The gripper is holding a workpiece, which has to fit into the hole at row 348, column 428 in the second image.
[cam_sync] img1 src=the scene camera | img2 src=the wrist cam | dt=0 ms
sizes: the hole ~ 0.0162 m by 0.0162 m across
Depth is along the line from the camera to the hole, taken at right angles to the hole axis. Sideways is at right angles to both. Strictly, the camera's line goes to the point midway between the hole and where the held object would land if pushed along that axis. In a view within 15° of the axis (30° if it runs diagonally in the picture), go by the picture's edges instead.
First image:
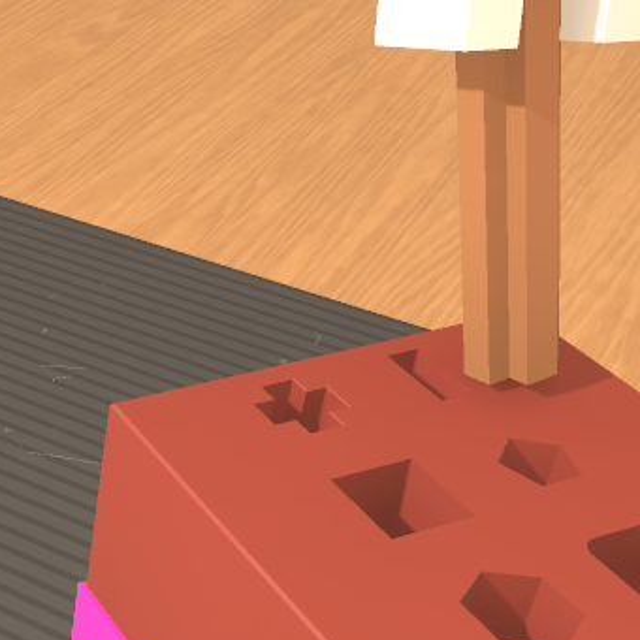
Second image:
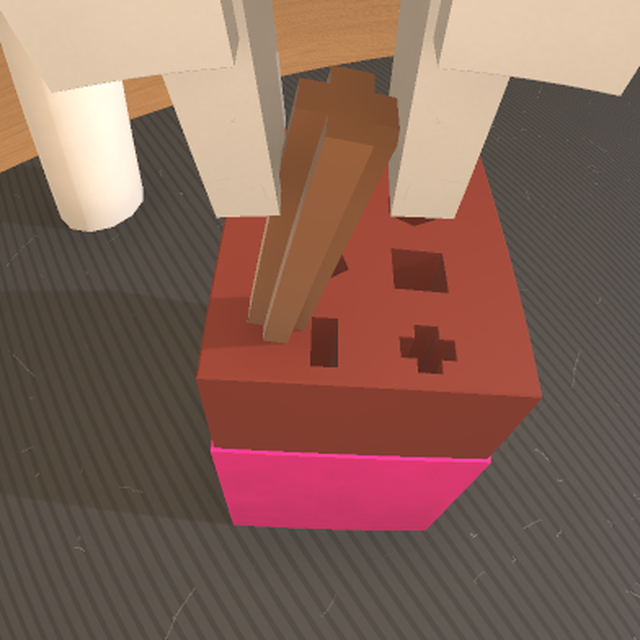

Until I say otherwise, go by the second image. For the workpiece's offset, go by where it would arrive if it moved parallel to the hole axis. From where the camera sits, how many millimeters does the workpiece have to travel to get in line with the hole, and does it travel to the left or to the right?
42.9 mm, to the right

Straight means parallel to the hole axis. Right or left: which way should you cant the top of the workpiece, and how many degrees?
Left, 10 degrees

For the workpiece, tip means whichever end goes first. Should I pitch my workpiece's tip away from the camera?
No.
